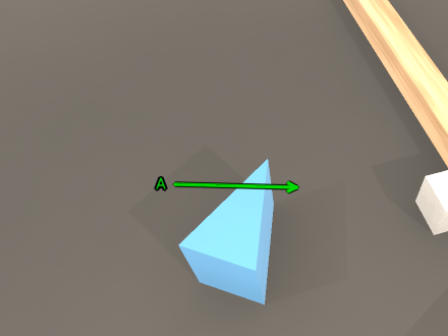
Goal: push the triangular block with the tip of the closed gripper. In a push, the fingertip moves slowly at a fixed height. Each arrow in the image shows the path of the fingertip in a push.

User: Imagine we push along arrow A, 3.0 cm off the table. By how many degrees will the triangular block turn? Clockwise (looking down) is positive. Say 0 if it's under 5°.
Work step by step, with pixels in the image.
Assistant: The push goes from [175, 184] to [296, 187].
In the image, it goes mostly right.
The center of mass is at [241, 242]. Projected to the push's height, it's at [237, 227].
The push's line passes above the center of mass.
Pushing right, above the center of mass, turns it clockwise.
Answer: 34
